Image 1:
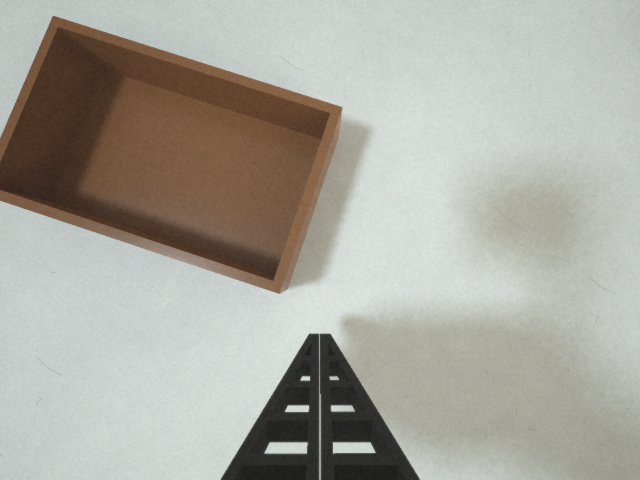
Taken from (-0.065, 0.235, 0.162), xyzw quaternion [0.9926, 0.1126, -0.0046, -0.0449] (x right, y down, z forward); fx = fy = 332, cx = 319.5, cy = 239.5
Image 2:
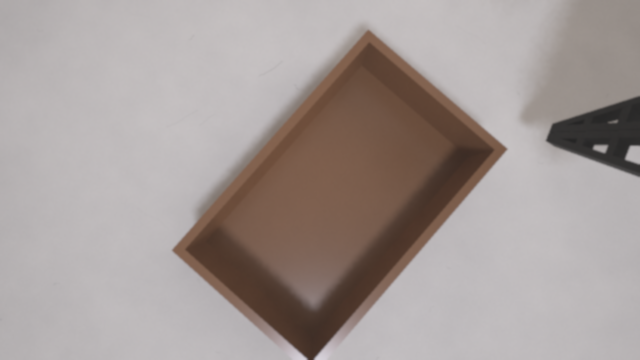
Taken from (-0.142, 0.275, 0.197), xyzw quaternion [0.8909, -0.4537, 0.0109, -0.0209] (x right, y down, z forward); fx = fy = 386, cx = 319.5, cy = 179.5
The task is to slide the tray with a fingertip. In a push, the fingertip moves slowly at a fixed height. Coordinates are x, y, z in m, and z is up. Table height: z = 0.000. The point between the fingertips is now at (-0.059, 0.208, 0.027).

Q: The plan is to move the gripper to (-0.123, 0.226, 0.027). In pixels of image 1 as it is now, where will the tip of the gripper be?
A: (176, 258)

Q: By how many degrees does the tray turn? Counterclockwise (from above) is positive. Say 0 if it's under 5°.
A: 0
